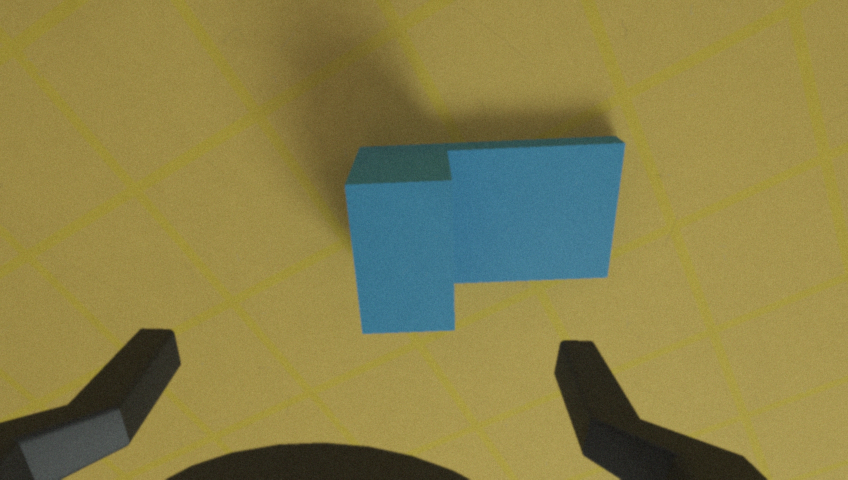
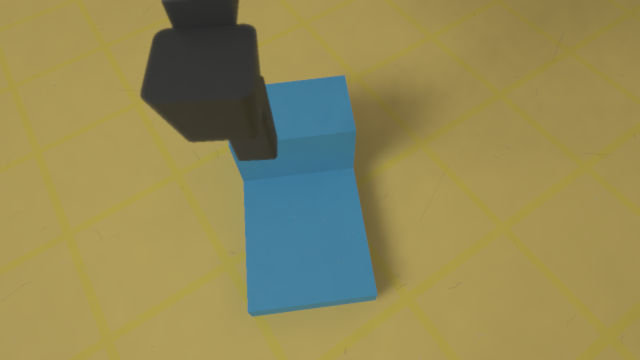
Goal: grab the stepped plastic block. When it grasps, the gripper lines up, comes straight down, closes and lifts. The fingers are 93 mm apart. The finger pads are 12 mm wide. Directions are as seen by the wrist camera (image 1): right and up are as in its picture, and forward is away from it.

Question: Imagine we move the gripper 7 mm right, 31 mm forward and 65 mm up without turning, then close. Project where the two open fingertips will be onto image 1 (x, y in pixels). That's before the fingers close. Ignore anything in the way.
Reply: (248, 112) and (552, 123)

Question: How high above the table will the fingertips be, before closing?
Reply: 19 mm

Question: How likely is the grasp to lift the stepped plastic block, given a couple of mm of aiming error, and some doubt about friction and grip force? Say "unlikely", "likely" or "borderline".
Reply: unlikely

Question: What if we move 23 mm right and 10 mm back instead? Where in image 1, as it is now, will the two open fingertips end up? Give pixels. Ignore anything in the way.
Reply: (260, 357) and (669, 368)
